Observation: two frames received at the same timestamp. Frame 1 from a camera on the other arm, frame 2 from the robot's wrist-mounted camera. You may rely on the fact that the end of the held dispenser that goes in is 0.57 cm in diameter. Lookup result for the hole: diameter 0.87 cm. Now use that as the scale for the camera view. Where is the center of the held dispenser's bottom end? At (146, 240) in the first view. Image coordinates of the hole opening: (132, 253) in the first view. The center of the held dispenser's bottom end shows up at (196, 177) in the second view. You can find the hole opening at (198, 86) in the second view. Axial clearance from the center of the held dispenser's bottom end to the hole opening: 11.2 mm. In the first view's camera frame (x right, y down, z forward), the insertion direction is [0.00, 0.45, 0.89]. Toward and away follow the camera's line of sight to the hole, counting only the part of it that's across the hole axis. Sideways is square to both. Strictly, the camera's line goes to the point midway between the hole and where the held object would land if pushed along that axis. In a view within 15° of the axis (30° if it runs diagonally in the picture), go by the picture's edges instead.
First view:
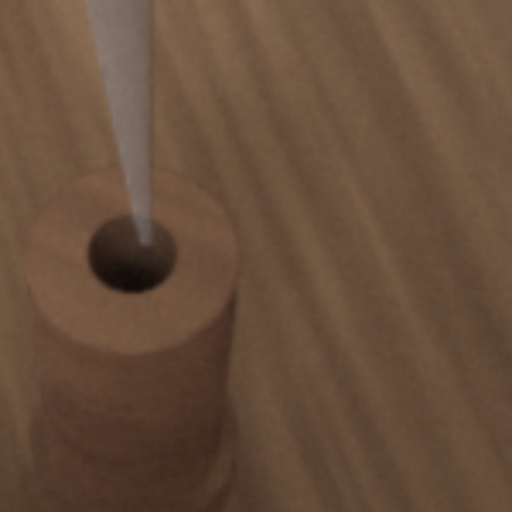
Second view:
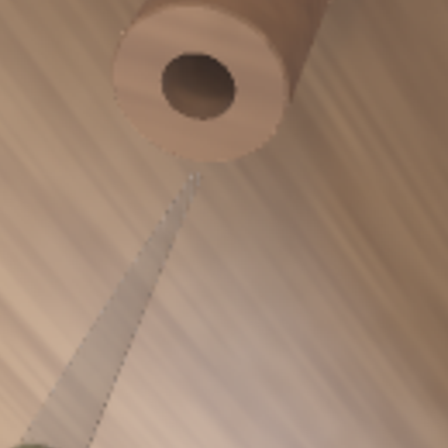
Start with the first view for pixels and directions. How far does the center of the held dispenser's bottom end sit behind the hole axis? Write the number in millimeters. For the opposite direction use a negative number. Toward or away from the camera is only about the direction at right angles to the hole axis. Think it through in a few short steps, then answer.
The first view: leading end at (146, 240), hole at (132, 253)
The second view: leading end at (196, 177), hole at (198, 86)
Let g be the gap along the axis, d the offset away from the first view's camera, and s the offset to the right in the first view
s ≈ 1.3 mm
In the first view it looks 1.2 mm out along the axis: 0.49 g + 0.87 d - 0.01 s = 1.2
In the second view it looks 8.7 mm out along the axis: 0.55 g - 0.64 d - 0.53 s = 8.7
Solving: g = 11.3 mm, d = -5.0 mm
Answer: -5.0

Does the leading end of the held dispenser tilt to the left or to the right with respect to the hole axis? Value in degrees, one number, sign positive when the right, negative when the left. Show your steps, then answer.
Leading end at (146, 240)
30 mm back along its center line: (123, 31)
If it were straight, that would be at (148, 34)
The difference has a component of 25.1 px to the left
At about 13.73 px/mm, that's 25.1 / 13.73 = 1.8 mm
Its rear end leans asin(1.8 / 30) = 3° that way, so its leading end points to the right
Answer: 3
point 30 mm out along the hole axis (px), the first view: (131, 69)
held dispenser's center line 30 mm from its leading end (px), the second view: (95, 366)
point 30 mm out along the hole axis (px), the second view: (119, 247)
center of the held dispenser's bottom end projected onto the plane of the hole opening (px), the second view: (220, 122)
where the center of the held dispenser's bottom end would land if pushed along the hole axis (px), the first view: (146, 299)

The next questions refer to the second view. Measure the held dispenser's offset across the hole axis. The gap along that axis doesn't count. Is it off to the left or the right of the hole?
right

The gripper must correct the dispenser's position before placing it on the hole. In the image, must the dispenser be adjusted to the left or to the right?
To the left
